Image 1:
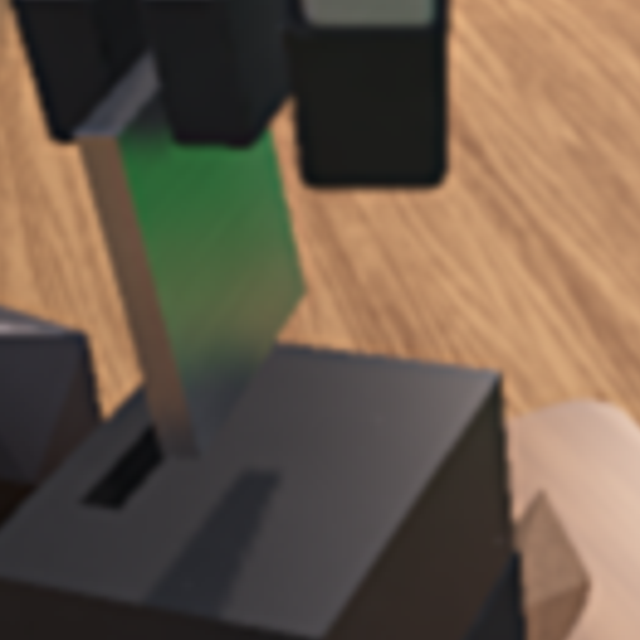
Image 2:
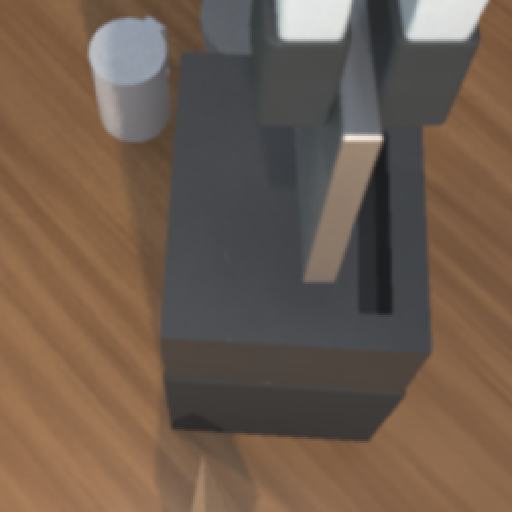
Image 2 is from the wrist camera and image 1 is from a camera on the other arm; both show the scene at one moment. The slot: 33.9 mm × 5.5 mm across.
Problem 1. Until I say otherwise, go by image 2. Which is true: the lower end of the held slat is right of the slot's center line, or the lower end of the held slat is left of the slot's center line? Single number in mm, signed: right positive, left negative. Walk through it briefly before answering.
Leading end at [312, 188], slot at [374, 218]
Gap along the axis ≈ 10.4 mm
Pushed straight in, it lands at [306, 212]
Its miss has a component of 66.0 px left
Scale that way ≈ 5.94 px/mm
Offset = 66.0 / 5.94 = 11.1 mm
Answer: -11.1
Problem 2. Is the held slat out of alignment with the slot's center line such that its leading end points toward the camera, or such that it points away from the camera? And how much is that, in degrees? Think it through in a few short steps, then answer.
If it were straight, the held slat would be seen about 24° from end-on
It's seen about 30° from end-on
Its top leans 30 - 24 = 6° away from the camera, so its leading end points toward the camera
Answer: 6 degrees toward
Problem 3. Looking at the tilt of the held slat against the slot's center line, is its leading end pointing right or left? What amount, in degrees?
0 degrees
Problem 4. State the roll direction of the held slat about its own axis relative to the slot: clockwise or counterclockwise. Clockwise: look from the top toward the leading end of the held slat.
Counterclockwise
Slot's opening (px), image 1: [168, 429]
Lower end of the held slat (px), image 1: [239, 370]
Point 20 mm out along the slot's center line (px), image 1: [143, 287]
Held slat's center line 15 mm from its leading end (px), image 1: [213, 265]
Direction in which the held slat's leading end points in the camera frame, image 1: [0.15, 0.84, 0.53]
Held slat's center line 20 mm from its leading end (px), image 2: [328, 121]
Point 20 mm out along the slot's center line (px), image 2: [393, 169]
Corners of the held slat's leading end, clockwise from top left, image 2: [293, 103], [320, 104], [333, 282], [303, 281]
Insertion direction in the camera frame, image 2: [0.04, 0.43, 0.90]
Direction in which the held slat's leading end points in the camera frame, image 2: [0.00, 0.52, 0.86]
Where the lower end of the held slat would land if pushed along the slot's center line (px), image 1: [250, 444]
